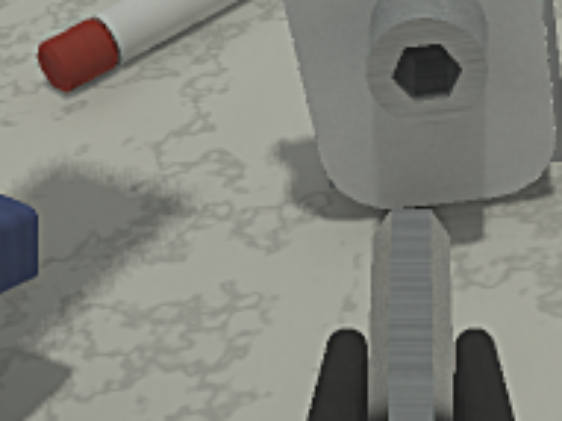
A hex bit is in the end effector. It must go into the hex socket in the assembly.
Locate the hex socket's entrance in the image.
[426, 73]

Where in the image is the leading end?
[410, 233]

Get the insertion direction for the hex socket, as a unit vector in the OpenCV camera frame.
[0.02, -0.66, 0.75]

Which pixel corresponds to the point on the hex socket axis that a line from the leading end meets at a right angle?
[422, 214]

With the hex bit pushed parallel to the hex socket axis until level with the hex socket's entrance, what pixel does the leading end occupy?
[416, 90]

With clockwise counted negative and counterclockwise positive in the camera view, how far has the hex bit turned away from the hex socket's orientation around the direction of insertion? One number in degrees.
-9.1°

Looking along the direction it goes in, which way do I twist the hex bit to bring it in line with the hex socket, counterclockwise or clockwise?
Twist it 9.1° counterclockwise.

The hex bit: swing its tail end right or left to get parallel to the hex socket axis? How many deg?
left, 1.5 deg

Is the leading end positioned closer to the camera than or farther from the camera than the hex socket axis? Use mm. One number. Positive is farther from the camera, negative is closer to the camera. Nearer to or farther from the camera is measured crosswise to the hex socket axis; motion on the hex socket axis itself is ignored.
2.5

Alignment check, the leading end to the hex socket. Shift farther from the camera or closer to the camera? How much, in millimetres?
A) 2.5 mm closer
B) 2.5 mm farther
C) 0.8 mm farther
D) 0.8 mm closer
A

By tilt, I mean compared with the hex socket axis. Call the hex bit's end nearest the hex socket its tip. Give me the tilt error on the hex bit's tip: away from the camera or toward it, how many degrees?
Toward the camera, 2.3°

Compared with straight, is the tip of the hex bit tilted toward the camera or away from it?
The tip is tilted 2.3° toward the camera.
